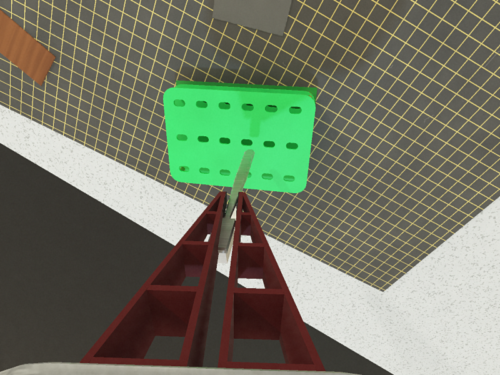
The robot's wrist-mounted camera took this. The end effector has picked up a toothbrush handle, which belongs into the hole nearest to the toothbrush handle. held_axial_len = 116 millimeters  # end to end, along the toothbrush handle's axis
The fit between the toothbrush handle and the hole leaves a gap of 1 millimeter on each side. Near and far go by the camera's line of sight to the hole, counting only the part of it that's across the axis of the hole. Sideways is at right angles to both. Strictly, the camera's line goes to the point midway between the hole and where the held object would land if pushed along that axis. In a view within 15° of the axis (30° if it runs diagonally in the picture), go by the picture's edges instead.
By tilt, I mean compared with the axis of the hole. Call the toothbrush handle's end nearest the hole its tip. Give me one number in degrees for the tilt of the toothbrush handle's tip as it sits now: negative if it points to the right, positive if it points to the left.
+3°

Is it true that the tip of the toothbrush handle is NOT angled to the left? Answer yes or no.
no

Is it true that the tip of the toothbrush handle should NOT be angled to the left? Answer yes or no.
yes

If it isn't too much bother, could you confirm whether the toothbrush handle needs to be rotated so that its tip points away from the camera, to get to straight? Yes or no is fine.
Yes

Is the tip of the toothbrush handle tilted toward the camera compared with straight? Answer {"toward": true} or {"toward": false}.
{"toward": true}

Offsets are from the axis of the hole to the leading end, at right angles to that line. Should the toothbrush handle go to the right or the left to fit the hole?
It should go to the left.

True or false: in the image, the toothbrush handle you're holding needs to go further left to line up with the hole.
True
